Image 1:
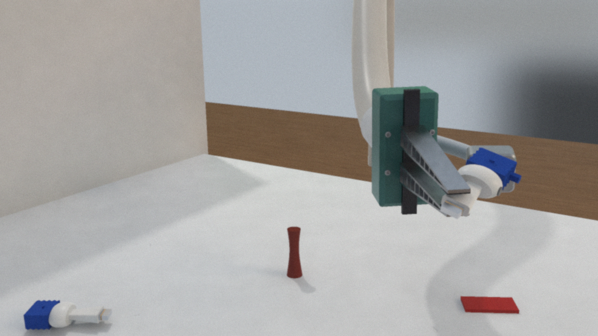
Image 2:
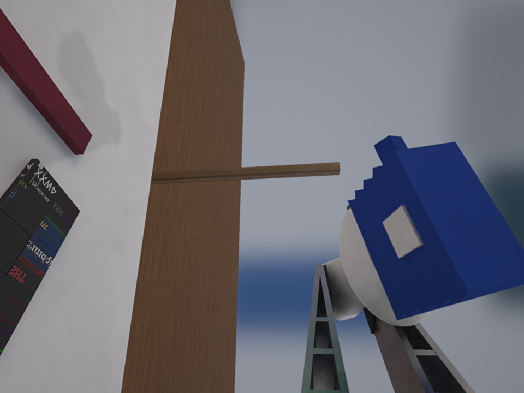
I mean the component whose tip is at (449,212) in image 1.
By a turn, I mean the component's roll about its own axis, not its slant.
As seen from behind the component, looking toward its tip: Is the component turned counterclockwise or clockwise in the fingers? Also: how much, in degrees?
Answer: 15.5° counterclockwise
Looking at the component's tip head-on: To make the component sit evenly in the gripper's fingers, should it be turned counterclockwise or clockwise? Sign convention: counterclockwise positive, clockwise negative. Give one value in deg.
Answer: 15.5
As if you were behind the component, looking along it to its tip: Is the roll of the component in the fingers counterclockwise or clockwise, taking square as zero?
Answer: counterclockwise
